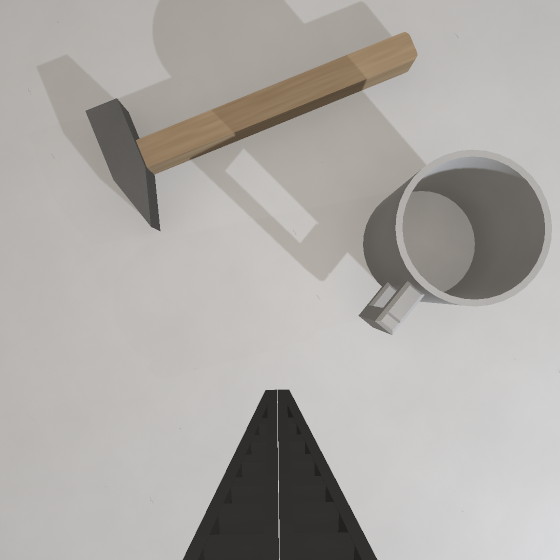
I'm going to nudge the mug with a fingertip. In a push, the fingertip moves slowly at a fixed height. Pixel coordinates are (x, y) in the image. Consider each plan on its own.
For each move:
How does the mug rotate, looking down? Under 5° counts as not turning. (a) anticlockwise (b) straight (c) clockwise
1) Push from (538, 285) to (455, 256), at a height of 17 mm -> b
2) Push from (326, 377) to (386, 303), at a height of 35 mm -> b
